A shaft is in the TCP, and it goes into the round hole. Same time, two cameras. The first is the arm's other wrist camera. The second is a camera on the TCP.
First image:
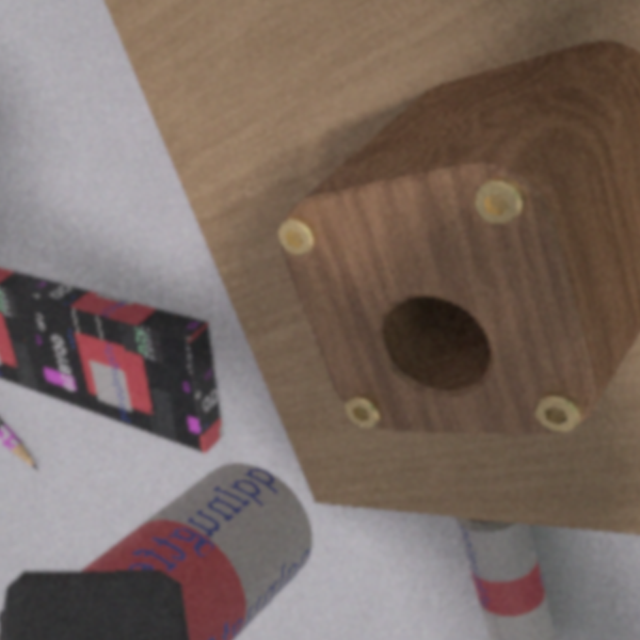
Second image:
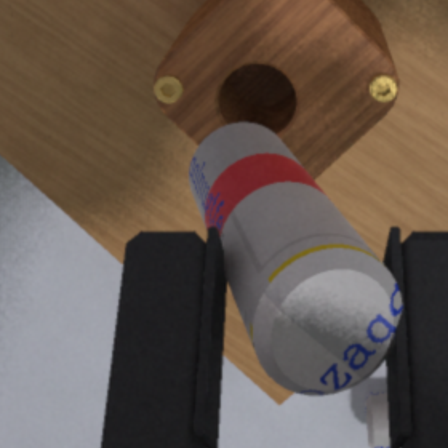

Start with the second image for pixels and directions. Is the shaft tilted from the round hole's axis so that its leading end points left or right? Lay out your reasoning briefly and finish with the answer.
Leading end at (238, 169)
50 mm back along its center line: (321, 309)
If it were straight, that would be at (200, 342)
The difference has a component of 112.3 px right
At about 8.88 px/mm, that's 112.3 / 8.88 = 12.6 mm
Its rear end leans asin(12.6 / 50) = 15° that way, so its leading end points left
Answer: Left

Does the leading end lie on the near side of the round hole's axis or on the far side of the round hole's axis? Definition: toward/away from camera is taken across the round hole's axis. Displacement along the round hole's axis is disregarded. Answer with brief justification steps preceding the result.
The second image: leading end at (238, 169), round hole at (257, 102)
The first image: leading end at (257, 518), round hole at (432, 347)
Let g be the gap along the axis, d the offset away from the second image's camera, and s the offset to the right in the second image
s ≈ -0.9 mm
In the second image it looks 11.6 mm out along the axis: 0.32 g + 0.95 d + 0.01 s = 11.6
In the first image it looks 30.7 mm out along the axis: 0.65 g + 0.11 d - 0.75 s = 30.7
Solving: g = 46.8 mm, d = -3.5 mm
Answer: Near side

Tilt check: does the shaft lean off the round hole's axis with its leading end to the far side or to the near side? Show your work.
Leading end at (238, 169)
50 mm back along its center line: (321, 309)
If it were straight, that would be at (200, 342)
The difference has a component of 45.6 px to the near side
At about 8.03 px/mm, that's 45.6 / 8.03 = 5.7 mm
Its rear end leans asin(5.7 / 50) = 7° that way, so its leading end points to the far side
Answer: Far side

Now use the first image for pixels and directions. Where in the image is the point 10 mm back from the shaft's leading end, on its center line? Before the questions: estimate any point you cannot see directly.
(219, 552)

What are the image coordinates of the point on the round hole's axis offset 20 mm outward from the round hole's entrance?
(372, 418)

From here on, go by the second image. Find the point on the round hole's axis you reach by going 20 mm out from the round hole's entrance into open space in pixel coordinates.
(251, 133)

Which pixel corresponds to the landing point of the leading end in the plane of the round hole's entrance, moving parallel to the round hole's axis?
(256, 88)

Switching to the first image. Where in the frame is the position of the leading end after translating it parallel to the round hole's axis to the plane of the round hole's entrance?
(414, 336)
